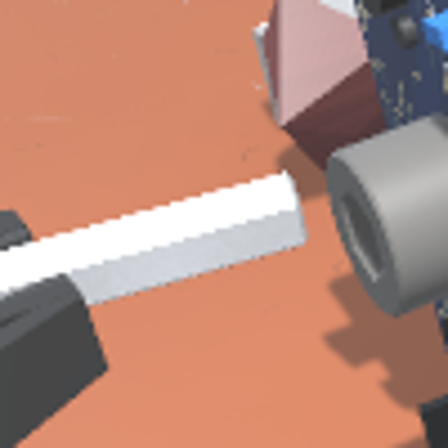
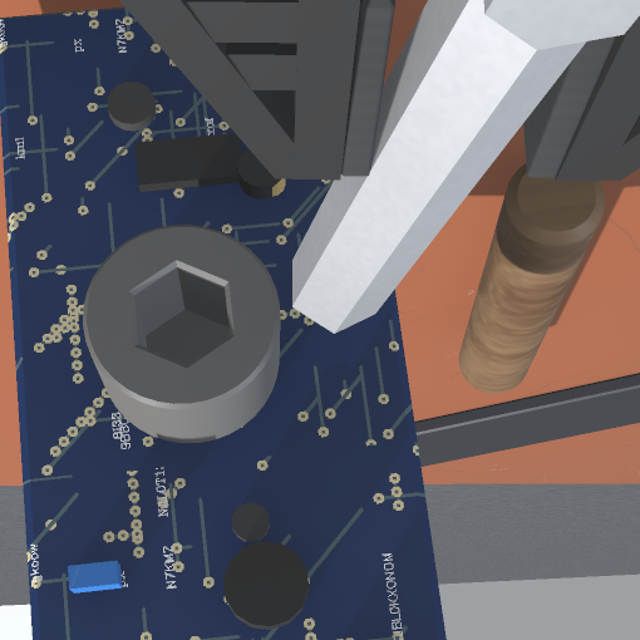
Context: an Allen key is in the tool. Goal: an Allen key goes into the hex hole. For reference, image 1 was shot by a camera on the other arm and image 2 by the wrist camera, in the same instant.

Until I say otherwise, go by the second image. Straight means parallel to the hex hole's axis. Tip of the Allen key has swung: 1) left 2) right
1
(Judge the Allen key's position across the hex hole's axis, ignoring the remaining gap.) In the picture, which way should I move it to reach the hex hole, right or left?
left
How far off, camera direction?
1.2 mm too far from the camera.
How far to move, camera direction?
1.2 mm toward the camera.
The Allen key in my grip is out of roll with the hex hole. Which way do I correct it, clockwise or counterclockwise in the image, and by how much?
Counterclockwise, by 7°.
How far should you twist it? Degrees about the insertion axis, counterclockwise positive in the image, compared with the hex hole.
+7
